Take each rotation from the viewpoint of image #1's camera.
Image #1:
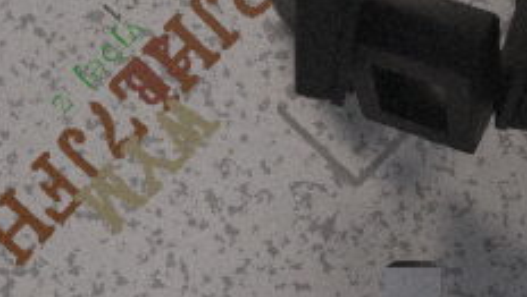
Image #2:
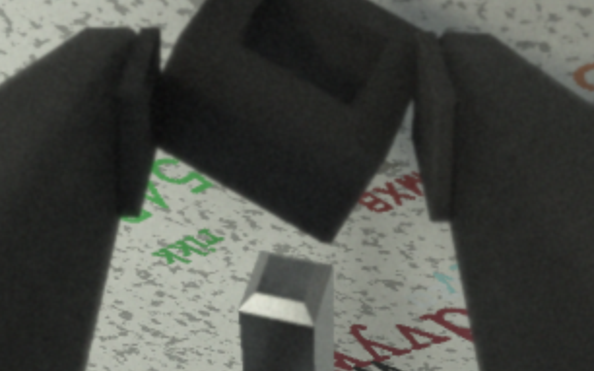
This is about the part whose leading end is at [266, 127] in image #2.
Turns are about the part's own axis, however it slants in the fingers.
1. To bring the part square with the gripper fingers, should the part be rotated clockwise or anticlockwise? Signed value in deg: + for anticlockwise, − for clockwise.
-19
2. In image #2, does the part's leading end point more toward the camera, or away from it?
away
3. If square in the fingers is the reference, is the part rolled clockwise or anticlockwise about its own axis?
anticlockwise
